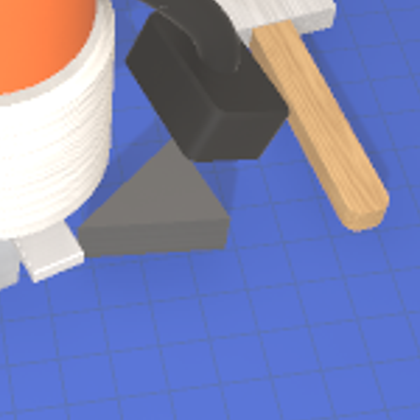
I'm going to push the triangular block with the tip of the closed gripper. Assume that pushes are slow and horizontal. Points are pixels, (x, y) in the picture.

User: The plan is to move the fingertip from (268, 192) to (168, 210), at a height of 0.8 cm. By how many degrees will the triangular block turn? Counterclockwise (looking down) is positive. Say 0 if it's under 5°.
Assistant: 0
